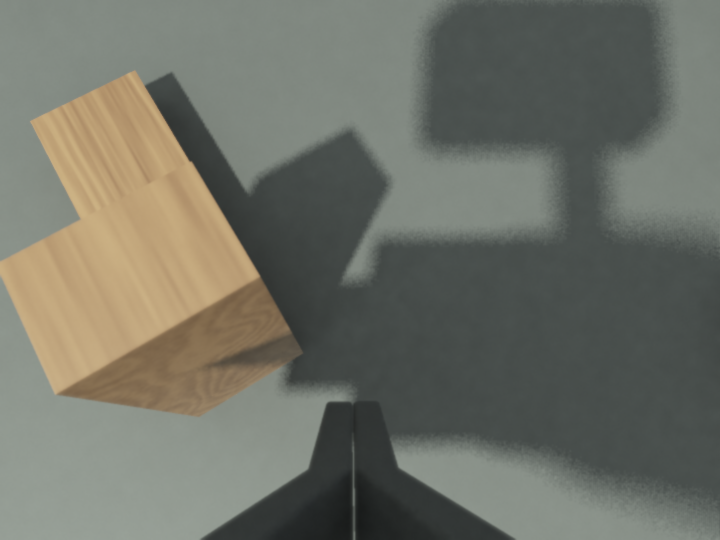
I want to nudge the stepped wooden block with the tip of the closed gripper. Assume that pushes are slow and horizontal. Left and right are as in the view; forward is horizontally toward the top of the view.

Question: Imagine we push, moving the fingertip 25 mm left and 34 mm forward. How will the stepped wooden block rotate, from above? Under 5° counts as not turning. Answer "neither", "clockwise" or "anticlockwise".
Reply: anticlockwise
